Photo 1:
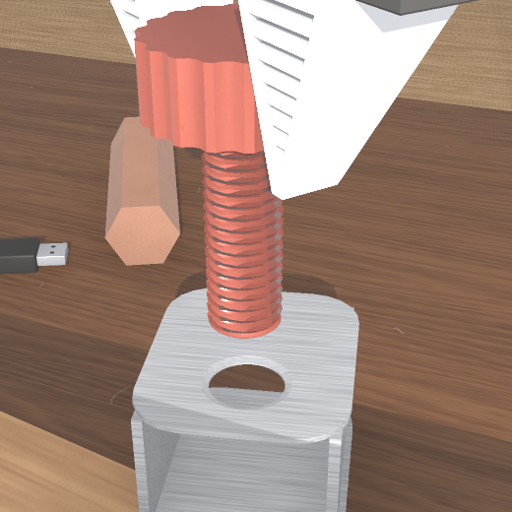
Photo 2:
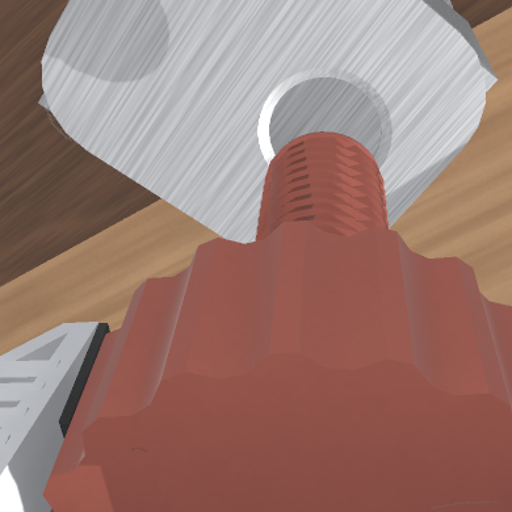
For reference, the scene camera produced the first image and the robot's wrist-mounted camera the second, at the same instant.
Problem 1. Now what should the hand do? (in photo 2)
It's lined up and straight, so slide it straight in.
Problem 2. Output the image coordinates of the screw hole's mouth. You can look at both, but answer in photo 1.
[246, 381]
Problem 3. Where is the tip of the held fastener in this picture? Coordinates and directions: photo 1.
[244, 319]
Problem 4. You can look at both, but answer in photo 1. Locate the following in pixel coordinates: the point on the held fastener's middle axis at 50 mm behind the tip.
[242, 142]
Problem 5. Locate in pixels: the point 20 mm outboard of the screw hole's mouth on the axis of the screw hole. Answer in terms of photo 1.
[246, 320]
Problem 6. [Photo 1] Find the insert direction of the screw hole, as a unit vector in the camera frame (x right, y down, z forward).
[0.03, 0.86, 0.52]
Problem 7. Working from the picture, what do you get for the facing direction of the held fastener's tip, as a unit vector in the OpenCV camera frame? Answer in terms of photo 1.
[0.03, 0.86, 0.52]
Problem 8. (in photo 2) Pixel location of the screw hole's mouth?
[325, 134]
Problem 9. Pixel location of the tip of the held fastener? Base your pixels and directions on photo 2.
[324, 185]
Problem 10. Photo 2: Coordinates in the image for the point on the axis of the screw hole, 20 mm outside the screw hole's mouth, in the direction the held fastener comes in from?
[324, 181]
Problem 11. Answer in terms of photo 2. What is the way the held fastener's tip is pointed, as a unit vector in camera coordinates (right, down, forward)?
[0.00, -0.59, 0.81]
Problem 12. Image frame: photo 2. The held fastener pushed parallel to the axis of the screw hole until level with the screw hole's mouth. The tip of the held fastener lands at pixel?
[325, 136]
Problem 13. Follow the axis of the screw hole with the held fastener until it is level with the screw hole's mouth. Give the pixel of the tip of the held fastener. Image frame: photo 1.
[245, 382]
